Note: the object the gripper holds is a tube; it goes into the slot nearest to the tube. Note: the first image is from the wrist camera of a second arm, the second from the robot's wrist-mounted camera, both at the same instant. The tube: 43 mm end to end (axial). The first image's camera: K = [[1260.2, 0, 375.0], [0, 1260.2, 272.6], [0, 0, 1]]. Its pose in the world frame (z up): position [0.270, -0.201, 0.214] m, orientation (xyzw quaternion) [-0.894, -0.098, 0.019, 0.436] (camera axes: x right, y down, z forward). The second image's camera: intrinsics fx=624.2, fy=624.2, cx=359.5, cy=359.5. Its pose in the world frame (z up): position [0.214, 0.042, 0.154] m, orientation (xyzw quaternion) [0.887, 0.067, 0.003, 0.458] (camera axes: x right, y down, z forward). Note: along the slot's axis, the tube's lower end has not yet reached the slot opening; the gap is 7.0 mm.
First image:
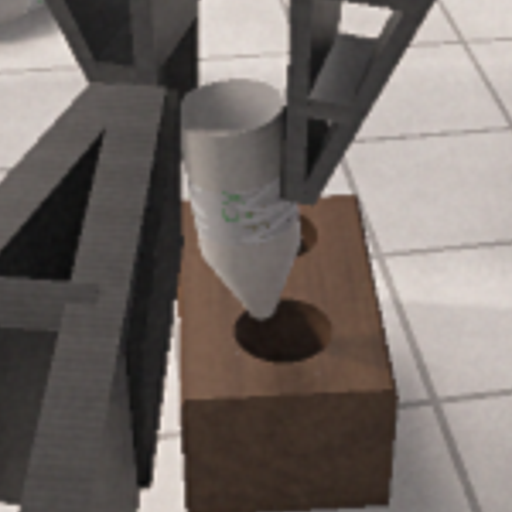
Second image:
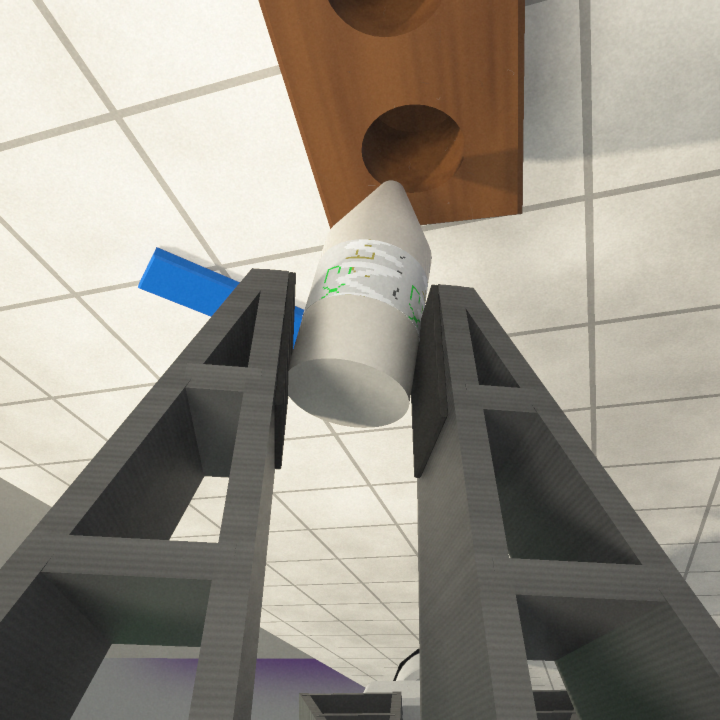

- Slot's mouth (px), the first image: [283, 330]
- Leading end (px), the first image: [262, 310]
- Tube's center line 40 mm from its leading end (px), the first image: [231, 124]
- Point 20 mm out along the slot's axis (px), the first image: [283, 245]
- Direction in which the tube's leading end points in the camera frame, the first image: [0.07, 0.78, 0.62]
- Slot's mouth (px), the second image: [413, 151]
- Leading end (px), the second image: [392, 190]
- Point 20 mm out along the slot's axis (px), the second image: [412, 228]
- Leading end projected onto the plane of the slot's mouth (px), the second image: [393, 165]
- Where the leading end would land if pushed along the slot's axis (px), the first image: [262, 339]
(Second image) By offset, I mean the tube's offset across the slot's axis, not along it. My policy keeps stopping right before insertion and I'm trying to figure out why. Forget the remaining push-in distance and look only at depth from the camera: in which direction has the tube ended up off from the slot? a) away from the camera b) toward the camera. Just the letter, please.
a
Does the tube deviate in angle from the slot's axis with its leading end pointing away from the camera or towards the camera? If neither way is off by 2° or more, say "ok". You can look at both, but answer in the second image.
ok
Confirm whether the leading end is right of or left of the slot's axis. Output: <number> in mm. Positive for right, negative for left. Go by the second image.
-4
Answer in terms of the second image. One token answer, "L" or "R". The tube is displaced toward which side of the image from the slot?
L
